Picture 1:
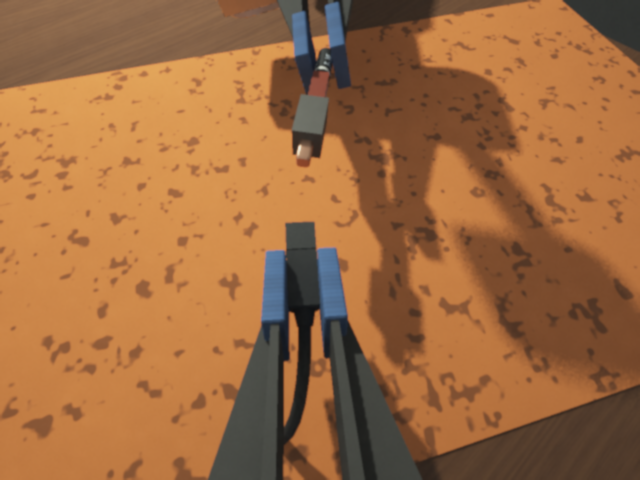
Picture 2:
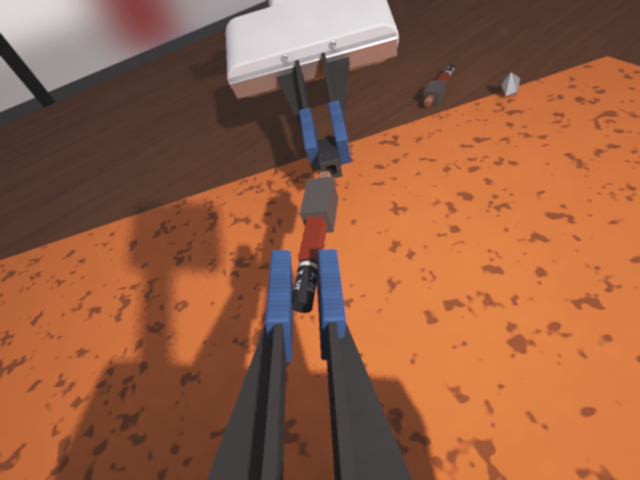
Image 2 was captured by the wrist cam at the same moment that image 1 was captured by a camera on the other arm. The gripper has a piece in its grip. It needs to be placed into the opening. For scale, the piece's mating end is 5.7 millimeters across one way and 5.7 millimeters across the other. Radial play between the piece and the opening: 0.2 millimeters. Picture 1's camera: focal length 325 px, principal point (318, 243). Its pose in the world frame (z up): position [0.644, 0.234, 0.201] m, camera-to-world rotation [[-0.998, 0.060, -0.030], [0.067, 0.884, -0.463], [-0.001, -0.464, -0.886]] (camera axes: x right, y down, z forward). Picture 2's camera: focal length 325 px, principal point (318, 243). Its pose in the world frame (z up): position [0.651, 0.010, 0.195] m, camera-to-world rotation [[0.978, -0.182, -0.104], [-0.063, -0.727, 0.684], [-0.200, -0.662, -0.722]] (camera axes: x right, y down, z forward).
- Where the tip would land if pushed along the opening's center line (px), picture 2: (323, 154)
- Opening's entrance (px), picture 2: (331, 170)
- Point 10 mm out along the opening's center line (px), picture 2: (332, 179)
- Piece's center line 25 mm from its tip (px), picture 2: (319, 210)
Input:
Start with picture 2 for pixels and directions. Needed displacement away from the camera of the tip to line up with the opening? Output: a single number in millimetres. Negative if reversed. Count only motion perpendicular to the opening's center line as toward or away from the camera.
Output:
10.4
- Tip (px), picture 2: (325, 175)
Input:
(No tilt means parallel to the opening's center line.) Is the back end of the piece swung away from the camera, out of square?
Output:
Yes
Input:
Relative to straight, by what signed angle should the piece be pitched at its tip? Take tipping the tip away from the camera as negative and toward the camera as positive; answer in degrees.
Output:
-9.0°
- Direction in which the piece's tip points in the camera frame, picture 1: [-0.14, 0.86, -0.49]
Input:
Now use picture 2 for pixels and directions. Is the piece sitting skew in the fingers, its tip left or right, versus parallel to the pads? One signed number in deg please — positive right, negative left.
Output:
10.1
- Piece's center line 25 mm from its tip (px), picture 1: (311, 120)
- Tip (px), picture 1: (302, 163)
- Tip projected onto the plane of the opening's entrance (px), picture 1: (305, 215)
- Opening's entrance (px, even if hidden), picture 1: (300, 227)
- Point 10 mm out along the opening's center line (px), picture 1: (299, 205)
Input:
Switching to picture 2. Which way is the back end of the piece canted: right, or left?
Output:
It's canted left.
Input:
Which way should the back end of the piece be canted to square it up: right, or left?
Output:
It should be canted right.
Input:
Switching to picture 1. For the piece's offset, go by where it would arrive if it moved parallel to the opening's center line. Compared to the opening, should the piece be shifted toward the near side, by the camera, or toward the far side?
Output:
Toward the far side, 10.6 mm.
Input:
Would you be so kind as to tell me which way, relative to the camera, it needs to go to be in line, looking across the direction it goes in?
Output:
Away from the camera
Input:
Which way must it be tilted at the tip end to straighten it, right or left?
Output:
right
